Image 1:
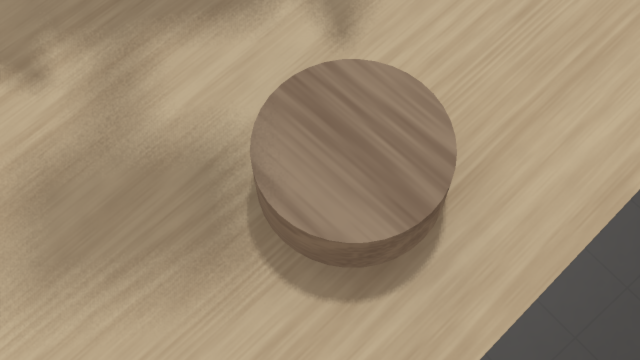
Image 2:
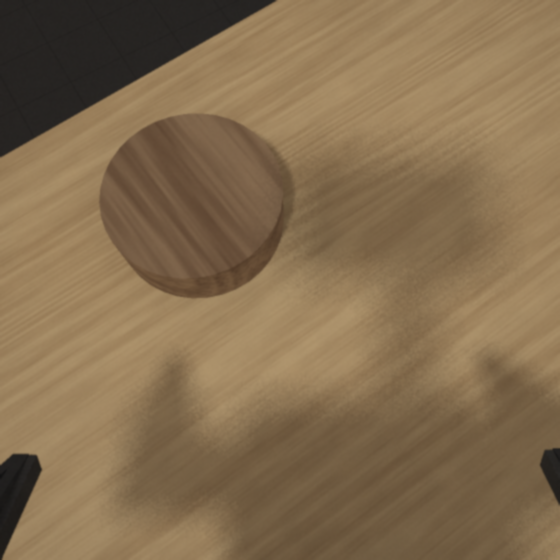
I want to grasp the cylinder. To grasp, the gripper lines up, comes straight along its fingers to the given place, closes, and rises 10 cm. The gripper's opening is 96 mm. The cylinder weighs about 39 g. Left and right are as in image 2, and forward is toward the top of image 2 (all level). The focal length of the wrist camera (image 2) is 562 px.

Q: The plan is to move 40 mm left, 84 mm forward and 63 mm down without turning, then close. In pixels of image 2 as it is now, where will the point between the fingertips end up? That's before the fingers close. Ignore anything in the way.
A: (172, 208)

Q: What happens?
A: It's held firmly, and lifts cleanly.
